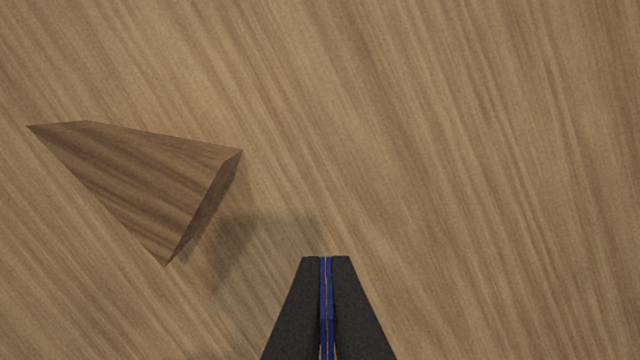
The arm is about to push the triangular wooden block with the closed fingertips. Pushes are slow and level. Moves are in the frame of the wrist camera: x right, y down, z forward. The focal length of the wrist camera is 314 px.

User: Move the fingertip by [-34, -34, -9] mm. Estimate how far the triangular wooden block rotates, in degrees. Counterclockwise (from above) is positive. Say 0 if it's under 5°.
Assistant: 29

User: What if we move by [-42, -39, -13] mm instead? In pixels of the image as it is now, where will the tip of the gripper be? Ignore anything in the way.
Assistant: [172, 150]

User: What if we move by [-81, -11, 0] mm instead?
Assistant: [67, 244]

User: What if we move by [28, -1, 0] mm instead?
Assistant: [416, 275]

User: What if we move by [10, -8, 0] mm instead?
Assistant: [357, 253]
